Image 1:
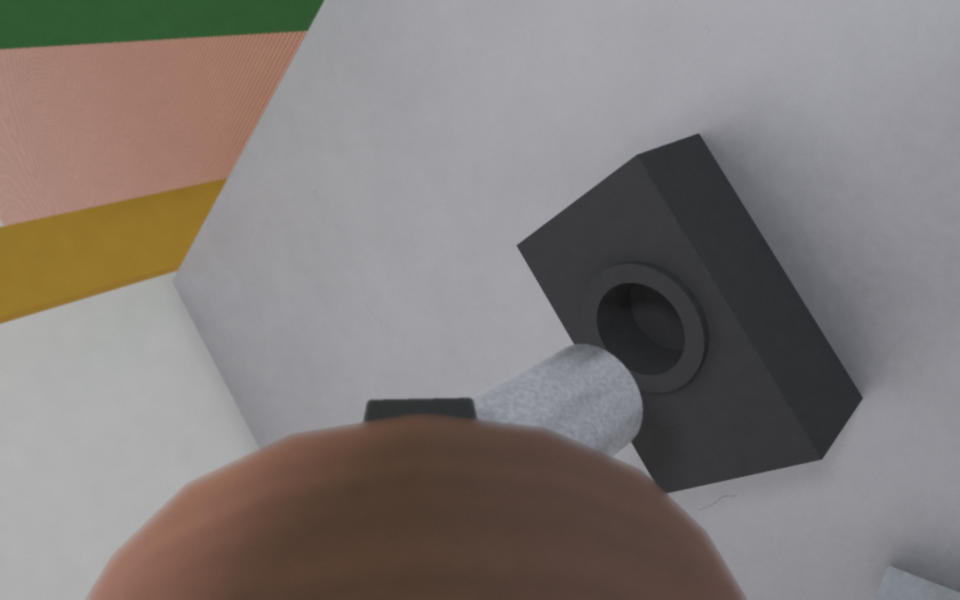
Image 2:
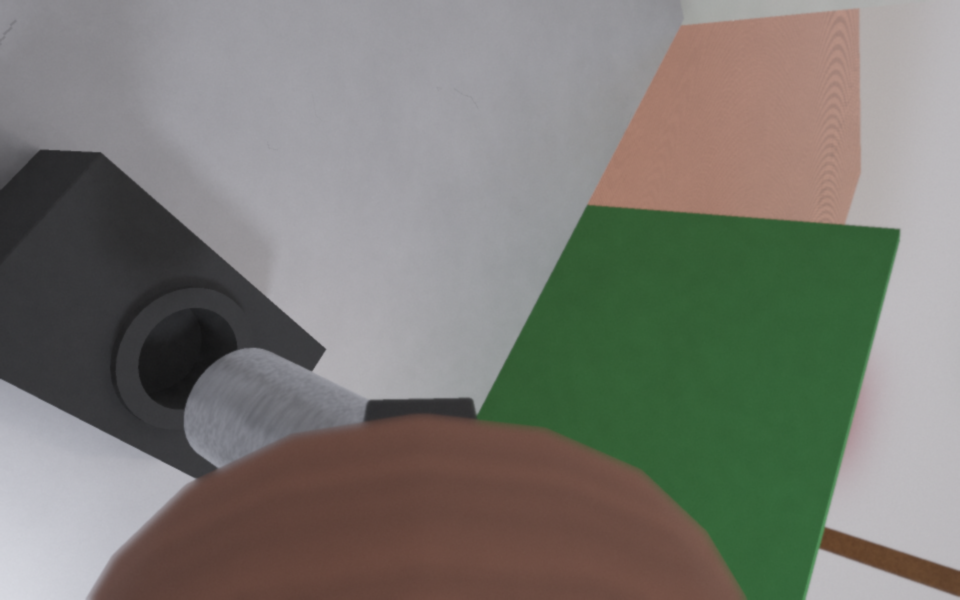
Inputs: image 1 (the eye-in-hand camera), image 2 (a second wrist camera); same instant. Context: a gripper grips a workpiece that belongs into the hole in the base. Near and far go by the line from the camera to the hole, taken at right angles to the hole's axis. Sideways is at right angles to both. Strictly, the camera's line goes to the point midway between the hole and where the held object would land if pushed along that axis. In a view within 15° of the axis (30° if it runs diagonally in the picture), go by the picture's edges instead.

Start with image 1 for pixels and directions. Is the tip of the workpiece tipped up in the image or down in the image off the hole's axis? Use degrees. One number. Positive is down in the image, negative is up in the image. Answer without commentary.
2
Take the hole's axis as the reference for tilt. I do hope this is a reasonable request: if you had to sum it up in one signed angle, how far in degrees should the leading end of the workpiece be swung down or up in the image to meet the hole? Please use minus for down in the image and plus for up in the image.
+2°
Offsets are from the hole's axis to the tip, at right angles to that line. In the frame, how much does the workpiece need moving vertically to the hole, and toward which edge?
9 mm, toward the top edge
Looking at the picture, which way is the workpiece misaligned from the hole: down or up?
Down
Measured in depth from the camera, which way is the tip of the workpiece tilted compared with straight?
Away from the camera
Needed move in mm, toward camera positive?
-7 mm
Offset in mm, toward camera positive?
7 mm
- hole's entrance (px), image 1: (638, 329)
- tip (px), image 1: (591, 397)
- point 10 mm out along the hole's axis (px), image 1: (623, 340)
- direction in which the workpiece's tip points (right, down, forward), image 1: [0.66, -0.25, 0.71]
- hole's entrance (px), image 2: (190, 358)
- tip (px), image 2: (241, 404)
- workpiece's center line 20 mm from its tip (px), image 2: (285, 430)
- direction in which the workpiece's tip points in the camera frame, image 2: [-0.78, -0.24, 0.58]
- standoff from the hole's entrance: 46 mm
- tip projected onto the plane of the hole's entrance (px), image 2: (158, 368)
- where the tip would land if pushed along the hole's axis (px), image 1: (667, 340)
